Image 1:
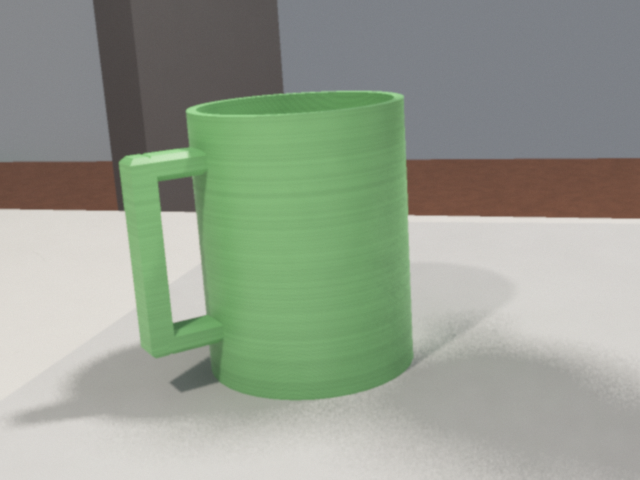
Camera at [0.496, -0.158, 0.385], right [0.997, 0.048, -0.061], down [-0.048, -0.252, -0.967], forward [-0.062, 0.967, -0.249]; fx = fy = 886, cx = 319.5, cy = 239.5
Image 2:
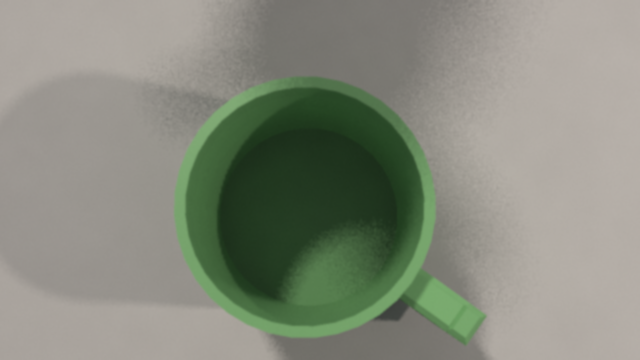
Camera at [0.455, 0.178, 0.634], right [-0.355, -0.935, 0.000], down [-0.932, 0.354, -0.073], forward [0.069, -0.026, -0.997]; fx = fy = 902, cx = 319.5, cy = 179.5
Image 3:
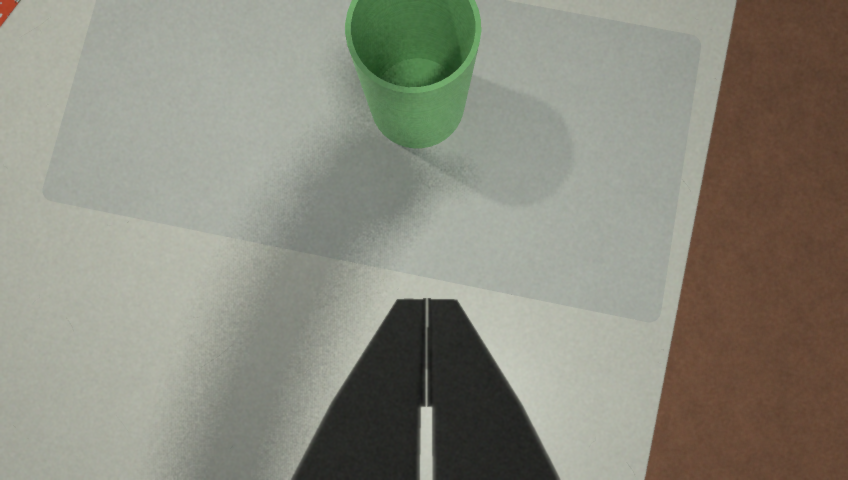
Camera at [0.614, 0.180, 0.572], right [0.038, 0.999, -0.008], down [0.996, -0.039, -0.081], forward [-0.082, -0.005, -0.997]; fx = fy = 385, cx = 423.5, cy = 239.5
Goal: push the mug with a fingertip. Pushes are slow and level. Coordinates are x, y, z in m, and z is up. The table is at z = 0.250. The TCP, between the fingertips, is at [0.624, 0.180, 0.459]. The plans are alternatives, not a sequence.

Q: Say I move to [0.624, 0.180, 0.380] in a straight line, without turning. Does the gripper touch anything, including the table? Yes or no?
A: No

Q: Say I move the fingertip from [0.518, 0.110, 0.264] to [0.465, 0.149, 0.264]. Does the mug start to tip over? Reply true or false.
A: false

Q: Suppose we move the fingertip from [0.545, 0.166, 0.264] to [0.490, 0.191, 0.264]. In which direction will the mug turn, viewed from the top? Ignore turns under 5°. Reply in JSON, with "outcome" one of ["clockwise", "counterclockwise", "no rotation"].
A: {"outcome": "counterclockwise"}

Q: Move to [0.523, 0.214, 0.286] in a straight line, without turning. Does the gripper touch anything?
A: No.

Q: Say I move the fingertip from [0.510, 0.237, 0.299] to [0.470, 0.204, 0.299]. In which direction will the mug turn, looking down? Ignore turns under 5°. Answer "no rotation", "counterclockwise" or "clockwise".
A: counterclockwise

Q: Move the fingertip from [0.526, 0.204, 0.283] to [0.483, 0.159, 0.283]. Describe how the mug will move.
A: It slides, and turns clockwise by about 30° (seen from above).

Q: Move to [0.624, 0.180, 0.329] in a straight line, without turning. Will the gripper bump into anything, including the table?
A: No.
